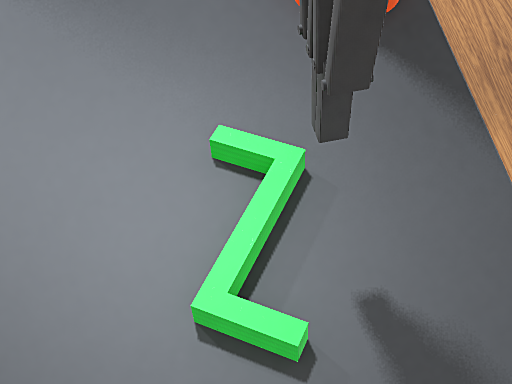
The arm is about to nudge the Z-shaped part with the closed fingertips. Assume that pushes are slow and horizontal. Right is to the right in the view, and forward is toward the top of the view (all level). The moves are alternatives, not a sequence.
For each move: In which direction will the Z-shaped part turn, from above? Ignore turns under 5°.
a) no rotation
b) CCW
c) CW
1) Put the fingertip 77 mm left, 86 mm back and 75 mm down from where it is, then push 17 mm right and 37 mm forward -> a
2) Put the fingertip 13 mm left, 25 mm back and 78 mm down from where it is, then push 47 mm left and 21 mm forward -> c
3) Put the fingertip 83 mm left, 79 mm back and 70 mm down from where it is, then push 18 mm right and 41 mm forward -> a
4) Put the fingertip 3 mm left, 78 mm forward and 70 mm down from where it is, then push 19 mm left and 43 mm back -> a
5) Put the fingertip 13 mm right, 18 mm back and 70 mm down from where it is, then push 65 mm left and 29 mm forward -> b
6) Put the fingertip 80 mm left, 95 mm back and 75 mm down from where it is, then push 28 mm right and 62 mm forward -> a
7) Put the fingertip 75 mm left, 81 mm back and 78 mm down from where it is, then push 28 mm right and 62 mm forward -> a
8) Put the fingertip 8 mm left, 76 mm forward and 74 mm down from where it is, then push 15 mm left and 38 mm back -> a
